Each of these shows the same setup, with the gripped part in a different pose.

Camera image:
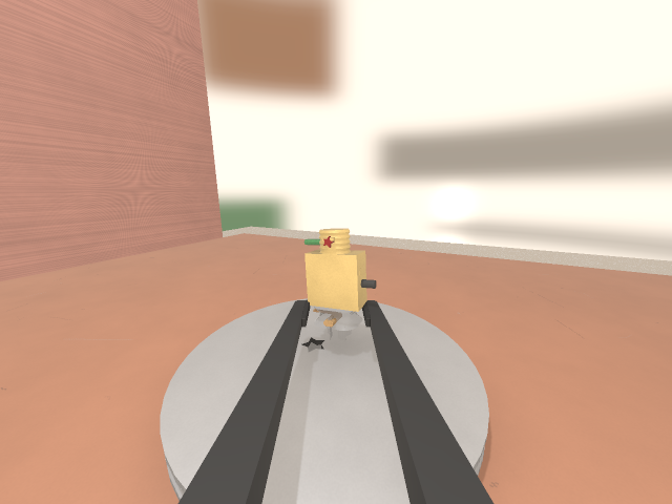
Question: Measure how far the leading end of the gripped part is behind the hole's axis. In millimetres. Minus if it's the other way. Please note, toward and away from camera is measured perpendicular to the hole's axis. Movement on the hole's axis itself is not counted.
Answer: -1.7
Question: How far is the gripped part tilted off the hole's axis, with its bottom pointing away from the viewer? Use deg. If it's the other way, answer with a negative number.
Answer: -5
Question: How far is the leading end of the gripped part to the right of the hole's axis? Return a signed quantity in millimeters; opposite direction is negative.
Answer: 15.7

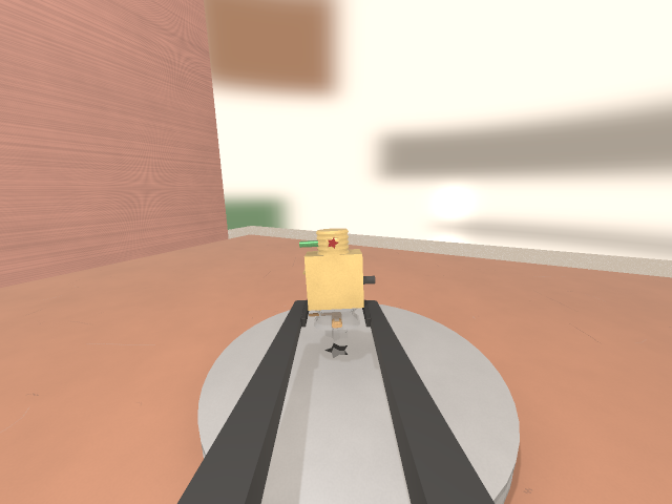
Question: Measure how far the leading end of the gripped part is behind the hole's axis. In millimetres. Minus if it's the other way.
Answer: -1.6
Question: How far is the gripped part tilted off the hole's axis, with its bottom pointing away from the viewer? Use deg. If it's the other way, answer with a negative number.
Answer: -3
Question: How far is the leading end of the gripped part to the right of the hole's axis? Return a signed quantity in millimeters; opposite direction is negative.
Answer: 0.2

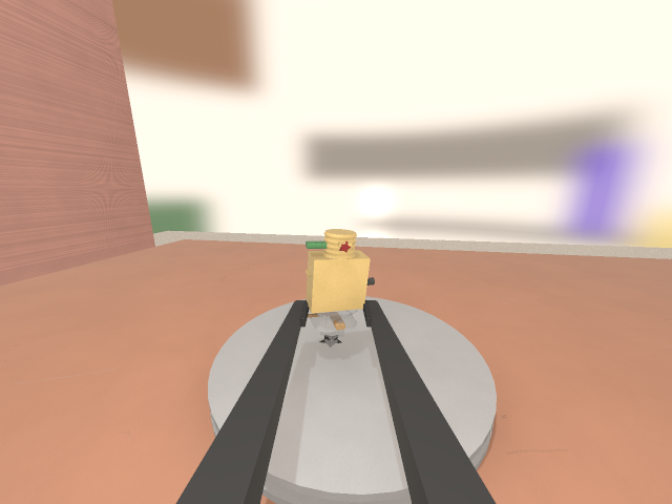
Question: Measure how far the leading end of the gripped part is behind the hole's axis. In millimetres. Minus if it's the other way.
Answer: -9.9
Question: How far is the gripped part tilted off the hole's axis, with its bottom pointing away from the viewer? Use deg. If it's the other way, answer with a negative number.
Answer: 3
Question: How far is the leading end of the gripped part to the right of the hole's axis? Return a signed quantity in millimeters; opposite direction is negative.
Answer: 0.7

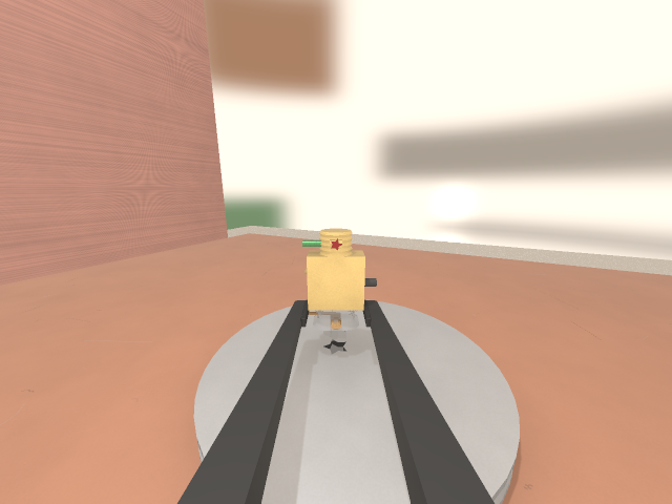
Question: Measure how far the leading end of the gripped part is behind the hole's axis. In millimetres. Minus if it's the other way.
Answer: 0.0
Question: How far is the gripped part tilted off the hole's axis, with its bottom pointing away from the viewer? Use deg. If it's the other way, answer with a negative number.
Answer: 0
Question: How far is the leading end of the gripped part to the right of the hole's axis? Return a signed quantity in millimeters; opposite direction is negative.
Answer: 0.0

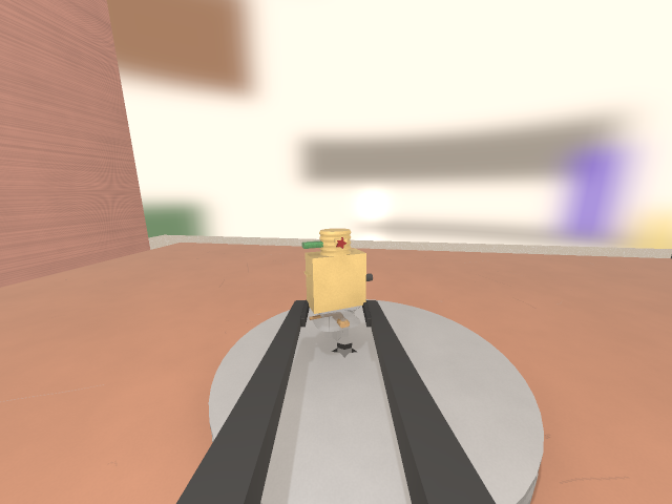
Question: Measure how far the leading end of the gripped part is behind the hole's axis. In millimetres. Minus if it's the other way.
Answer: 4.1
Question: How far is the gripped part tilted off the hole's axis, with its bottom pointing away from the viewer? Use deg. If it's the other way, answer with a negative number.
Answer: -1
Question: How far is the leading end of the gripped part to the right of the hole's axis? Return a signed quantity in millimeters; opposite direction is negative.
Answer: -5.0

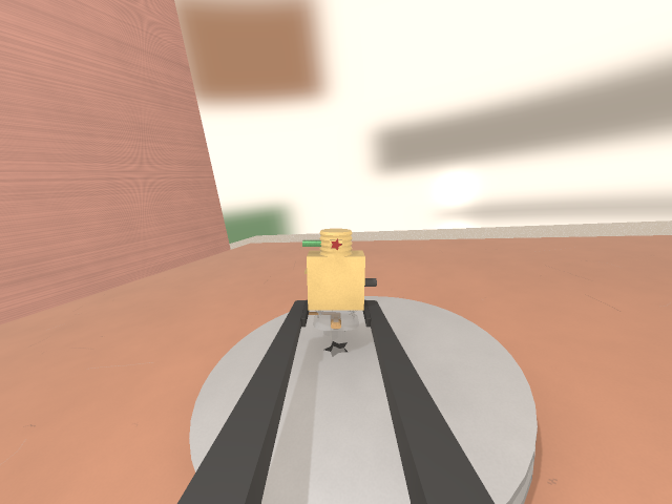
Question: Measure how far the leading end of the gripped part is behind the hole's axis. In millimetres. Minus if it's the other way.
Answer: 6.2
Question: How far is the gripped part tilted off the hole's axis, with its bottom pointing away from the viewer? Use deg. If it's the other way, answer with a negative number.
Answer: 1
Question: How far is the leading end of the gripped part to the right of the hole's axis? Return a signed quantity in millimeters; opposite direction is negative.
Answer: 0.6

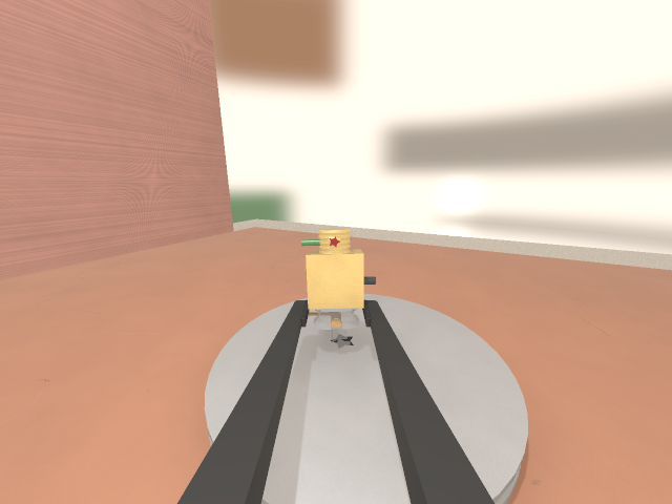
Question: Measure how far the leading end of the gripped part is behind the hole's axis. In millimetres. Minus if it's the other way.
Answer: -3.2
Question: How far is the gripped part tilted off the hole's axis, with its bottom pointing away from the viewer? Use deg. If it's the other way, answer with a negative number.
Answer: -6
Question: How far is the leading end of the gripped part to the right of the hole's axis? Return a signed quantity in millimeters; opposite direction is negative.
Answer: -3.8

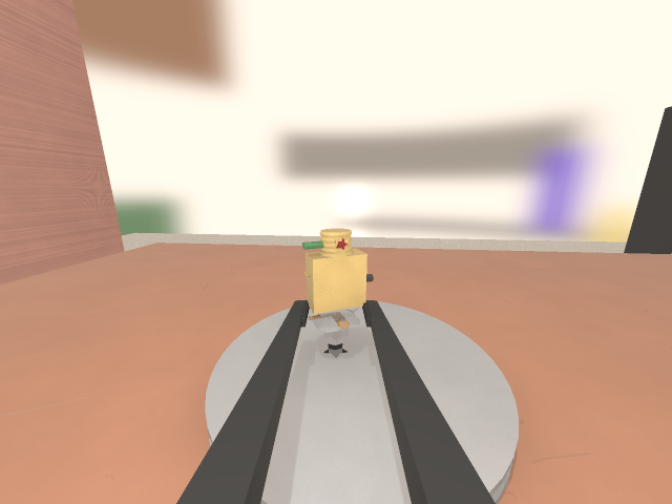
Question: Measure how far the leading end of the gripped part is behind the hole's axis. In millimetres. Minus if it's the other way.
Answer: 0.0
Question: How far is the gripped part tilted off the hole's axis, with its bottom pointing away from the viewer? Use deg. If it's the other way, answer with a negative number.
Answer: 0
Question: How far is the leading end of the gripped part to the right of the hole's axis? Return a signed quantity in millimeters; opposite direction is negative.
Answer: 0.3
